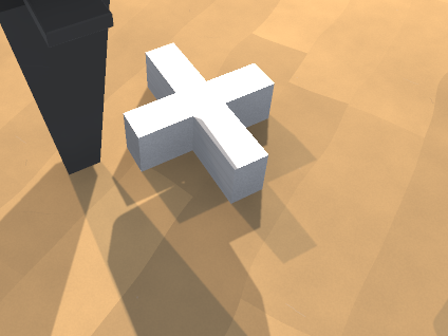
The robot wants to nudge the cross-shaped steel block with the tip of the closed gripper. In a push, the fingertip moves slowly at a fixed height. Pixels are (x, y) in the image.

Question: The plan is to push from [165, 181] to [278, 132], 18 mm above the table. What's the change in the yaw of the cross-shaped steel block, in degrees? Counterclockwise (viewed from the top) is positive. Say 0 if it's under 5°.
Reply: 47
